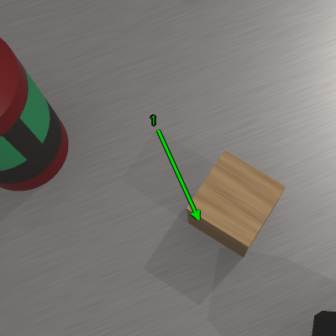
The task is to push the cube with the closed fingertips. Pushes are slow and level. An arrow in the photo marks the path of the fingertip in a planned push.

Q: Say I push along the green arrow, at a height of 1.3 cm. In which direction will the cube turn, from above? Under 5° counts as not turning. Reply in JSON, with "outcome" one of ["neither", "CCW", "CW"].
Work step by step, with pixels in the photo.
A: The push goes from (158, 130) to (198, 218).
In the photo, it goes mostly down.
The center of mass is at (234, 206).
The push's line passes left of the center of mass.
Pushing down, left of the center of mass, turns it counterclockwise.
Answer: {"outcome": "CCW"}
